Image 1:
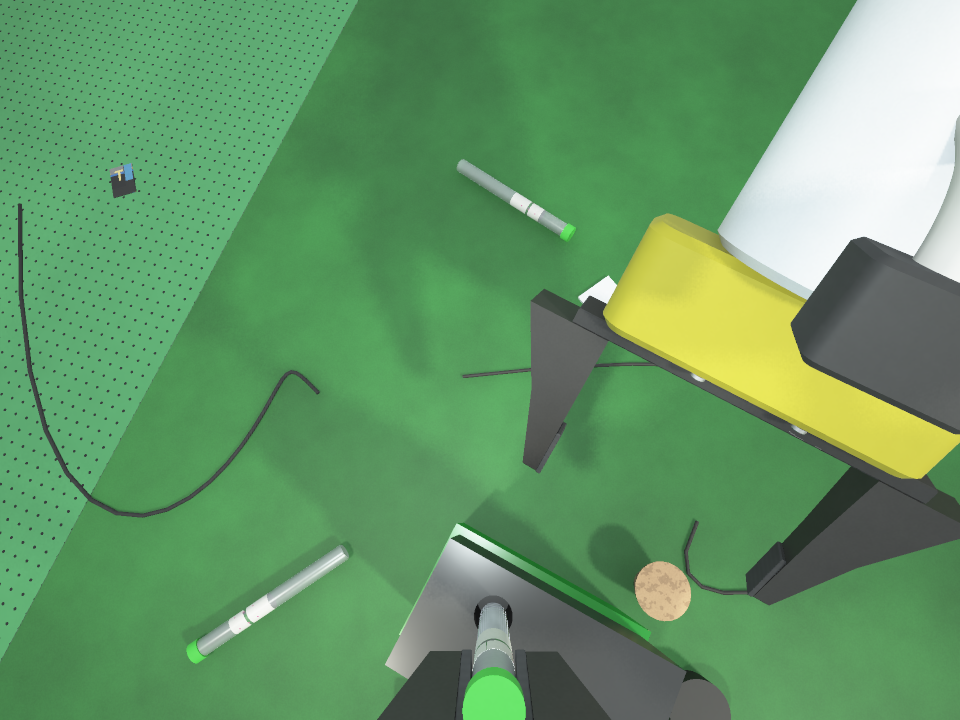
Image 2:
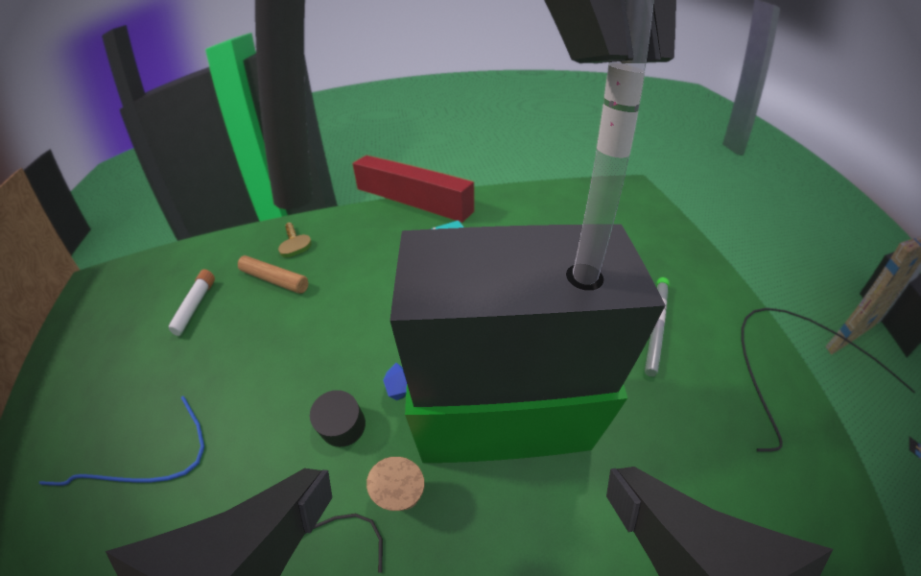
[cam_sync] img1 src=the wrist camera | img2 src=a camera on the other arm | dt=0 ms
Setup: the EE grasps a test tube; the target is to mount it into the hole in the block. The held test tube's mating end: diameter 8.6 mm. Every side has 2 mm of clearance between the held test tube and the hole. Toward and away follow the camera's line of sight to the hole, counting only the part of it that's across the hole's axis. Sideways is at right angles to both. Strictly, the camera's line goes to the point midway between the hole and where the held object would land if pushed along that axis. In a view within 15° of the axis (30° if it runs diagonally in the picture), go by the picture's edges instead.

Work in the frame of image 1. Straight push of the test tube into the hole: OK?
Yes. It's lined up and straight, so slide it straight in.

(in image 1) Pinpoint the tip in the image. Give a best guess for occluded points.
(493, 616)

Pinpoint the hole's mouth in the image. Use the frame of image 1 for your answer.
(493, 616)

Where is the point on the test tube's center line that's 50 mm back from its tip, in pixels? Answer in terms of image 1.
(493, 653)

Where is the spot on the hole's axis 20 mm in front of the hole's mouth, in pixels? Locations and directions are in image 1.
(493, 628)

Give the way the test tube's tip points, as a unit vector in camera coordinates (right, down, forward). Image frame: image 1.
[0.02, 0.29, 0.96]

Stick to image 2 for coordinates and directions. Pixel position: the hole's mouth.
(585, 276)

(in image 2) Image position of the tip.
(585, 276)

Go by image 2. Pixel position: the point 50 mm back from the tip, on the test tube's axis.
(617, 128)

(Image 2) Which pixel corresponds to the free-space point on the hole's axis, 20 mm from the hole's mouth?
(597, 225)

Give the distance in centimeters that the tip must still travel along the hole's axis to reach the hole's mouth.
0.0 cm

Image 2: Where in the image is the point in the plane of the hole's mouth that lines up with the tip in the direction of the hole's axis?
(585, 276)

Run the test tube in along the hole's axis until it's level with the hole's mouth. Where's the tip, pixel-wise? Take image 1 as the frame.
(493, 616)
